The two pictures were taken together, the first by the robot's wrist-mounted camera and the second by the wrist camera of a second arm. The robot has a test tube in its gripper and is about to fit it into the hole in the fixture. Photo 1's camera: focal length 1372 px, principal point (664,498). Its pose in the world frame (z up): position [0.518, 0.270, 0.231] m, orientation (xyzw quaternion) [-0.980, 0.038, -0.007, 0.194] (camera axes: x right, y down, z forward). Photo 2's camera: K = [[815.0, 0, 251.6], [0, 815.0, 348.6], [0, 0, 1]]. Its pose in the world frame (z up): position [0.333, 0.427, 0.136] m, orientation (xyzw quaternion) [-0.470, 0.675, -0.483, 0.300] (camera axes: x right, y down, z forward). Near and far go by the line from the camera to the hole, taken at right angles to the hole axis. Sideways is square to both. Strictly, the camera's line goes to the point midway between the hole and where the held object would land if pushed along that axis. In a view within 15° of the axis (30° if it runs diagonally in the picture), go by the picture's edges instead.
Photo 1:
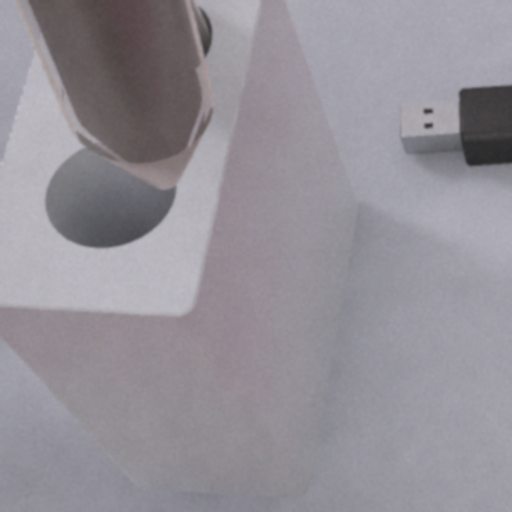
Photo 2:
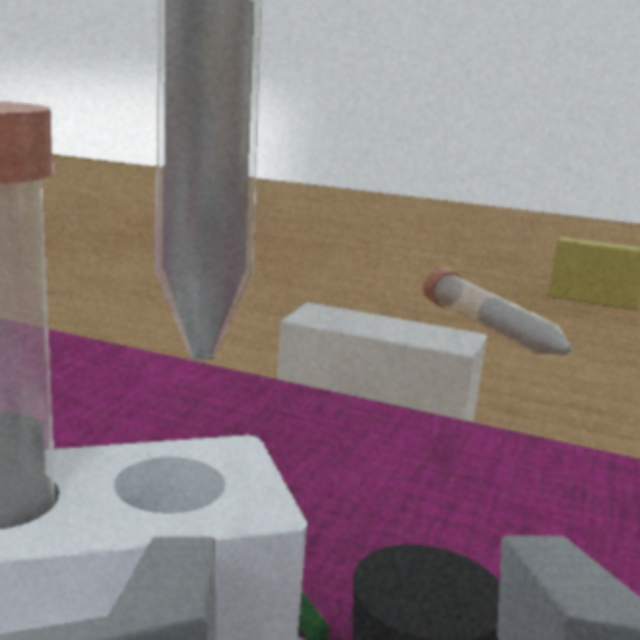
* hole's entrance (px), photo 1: (111,192)
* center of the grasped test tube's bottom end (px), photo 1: (164,175)
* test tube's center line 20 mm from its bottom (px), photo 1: (131,78)
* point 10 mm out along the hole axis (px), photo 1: (83,149)
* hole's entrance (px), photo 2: (169,483)
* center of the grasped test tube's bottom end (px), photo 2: (202,357)
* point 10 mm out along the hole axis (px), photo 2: (170,429)
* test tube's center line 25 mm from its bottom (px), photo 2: (205,217)
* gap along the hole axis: 16.5 mm
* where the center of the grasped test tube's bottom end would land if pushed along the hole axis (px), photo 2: (199,439)
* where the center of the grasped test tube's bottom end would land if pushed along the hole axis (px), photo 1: (203,245)

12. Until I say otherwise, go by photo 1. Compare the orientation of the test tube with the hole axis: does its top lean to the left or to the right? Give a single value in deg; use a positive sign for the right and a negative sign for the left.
6

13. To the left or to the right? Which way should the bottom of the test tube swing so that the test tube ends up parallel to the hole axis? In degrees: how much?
right, 6°

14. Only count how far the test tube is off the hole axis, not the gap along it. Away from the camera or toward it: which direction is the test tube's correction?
Away from the camera.

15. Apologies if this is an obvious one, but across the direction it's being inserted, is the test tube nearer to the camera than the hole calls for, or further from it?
nearer

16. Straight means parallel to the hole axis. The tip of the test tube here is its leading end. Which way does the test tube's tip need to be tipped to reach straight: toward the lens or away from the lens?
Toward the lens, by 6°.
